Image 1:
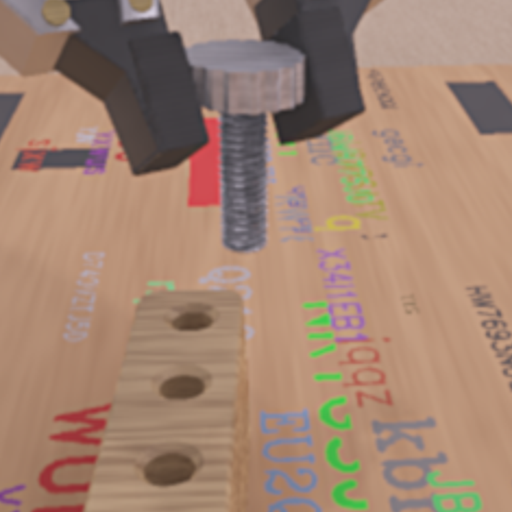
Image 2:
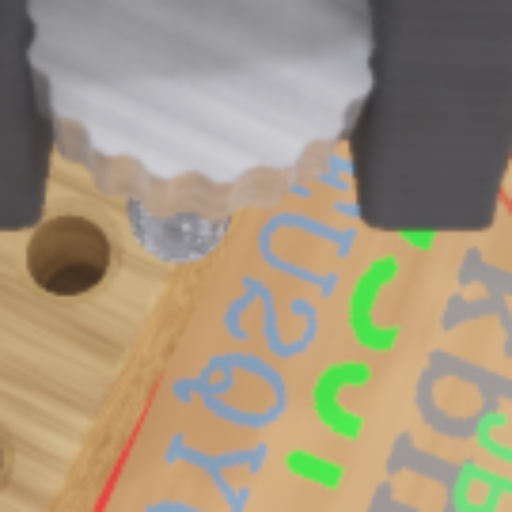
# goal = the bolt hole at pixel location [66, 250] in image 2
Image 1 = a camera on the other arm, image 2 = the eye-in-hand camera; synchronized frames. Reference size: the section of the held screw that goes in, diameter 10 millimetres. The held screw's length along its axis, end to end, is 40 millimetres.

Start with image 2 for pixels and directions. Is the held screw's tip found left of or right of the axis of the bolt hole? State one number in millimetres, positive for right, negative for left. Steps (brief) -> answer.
Bottom at [178, 216], bolt hole at [66, 250]
Gap along the axis ≈ 36.3 mm
Pushed straight in, it lands at [177, 314]
Its miss has a component of 100.9 px right
Scale that way ≈ 7.99 px/mm
Offset = 100.9 / 7.99 = 12.6 mm
Answer: 12.6
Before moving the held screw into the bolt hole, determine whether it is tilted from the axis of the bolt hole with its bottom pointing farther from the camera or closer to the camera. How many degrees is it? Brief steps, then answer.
Bottom at [178, 216]
30 mm back along its center line: [196, 80]
If it were straight, that would be at [181, 79]
The difference has a component of 2.2 px closer to the camera
At about 12.1 px/mm, that's 2.2 / 12.1 = 0.2 mm
Its top leans asin(0.2 / 30) = 0° that way
Answer: 0°
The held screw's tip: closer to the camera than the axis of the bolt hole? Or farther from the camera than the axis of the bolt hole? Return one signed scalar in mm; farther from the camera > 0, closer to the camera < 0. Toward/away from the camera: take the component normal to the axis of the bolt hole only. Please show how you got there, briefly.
Image 2: bottom at [178, 216], bolt hole at [66, 250]
Image 1: bottom at [244, 244], bolt hole at [181, 381]
Let g be the gap along the axis, d the offset away from image 2's camera, and s the offset to the right in image 2
s ≈ 12.6 mm
In image 2 it looks 0.6 mm out along the axis: 0.32 g + 0.94 d - 0.12 s = 0.6
In image 1 it looks 27.8 mm out along the axis: 0.82 g + 0.51 d + 0.25 s = 27.8
Solving: g = 36.4 mm, d = -10.1 mm
Answer: -10.1
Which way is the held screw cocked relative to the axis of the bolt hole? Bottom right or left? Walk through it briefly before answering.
Bottom at [178, 216]
30 mm back along its center line: [196, 80]
If it were straight, that would be at [181, 79]
The difference has a component of 14.8 px right
At about 13.51 px/mm, that's 14.8 / 13.51 = 1.1 mm
Its top leans asin(1.1 / 30) = 2° that way, so its bottom points left
Answer: Left
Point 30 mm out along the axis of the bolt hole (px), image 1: [170, 268]
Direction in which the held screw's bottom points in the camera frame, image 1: [-0.04, 0.85, 0.53]
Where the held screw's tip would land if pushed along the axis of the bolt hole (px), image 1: [250, 383]
